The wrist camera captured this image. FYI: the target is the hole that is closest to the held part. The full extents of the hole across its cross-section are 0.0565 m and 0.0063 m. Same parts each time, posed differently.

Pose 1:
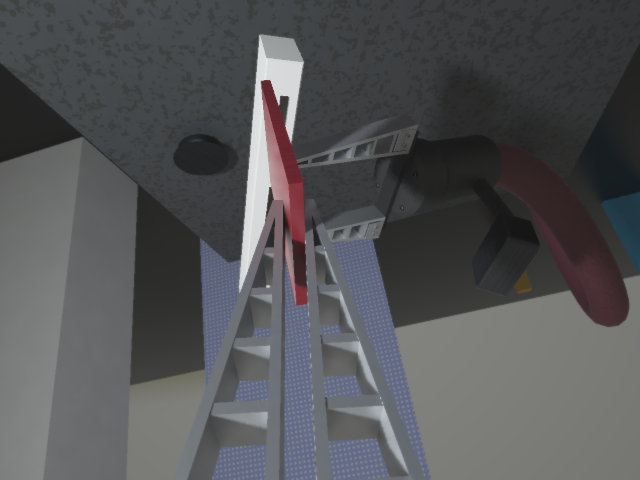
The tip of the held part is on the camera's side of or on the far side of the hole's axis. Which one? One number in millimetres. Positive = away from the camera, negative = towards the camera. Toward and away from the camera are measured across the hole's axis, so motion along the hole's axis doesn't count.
-20.4
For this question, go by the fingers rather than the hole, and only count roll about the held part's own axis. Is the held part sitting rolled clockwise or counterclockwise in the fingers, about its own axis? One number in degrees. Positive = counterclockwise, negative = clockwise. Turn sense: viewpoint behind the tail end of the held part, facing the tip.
0
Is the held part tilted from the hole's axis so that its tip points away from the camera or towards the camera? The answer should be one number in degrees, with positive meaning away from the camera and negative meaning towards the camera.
3
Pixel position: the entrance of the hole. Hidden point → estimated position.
(279, 142)

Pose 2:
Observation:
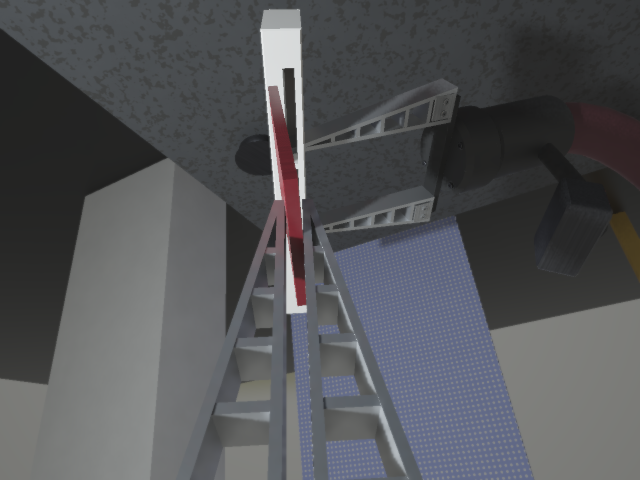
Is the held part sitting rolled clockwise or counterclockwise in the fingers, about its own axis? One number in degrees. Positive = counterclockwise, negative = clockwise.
2
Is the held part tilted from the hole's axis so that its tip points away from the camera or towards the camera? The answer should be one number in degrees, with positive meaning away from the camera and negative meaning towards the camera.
4
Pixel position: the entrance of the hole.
(290, 120)

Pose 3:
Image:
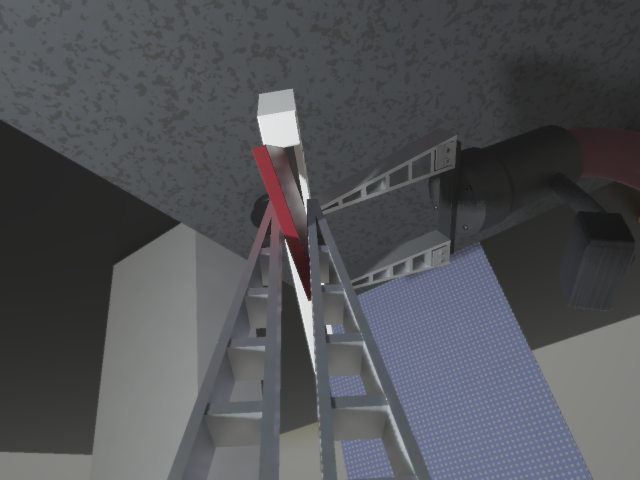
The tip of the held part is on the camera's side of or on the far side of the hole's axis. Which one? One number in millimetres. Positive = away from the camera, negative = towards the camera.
-3.4
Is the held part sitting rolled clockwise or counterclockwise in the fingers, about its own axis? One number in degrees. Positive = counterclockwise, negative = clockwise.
17
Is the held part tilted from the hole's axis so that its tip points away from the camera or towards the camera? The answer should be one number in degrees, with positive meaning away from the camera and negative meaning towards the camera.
23
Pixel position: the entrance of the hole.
(296, 192)
